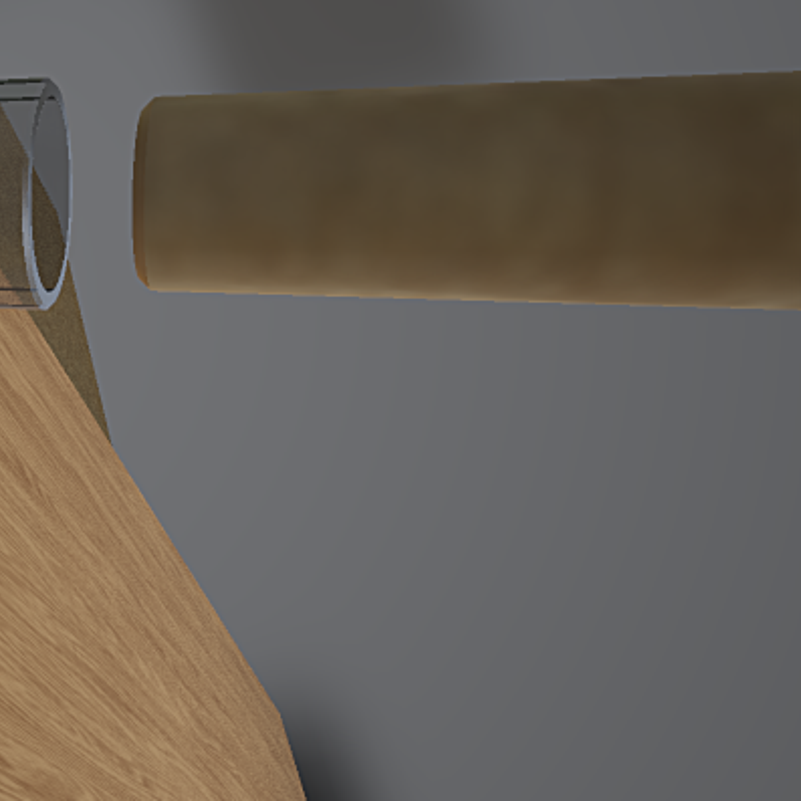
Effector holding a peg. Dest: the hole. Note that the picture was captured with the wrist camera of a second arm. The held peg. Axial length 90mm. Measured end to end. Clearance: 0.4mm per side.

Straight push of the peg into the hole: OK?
Yes. It's lined up and straight, so guide it straight in.
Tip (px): (142, 194)
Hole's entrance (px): (52, 195)
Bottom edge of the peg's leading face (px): (140, 278)
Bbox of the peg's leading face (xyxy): [132, 109, 150, 278]
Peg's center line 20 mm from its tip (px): (394, 193)
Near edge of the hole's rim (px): (31, 195)
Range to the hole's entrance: 8.8 cm
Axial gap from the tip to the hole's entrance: 8.0 mm
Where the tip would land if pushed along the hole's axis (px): (52, 195)
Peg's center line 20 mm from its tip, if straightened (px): (394, 193)
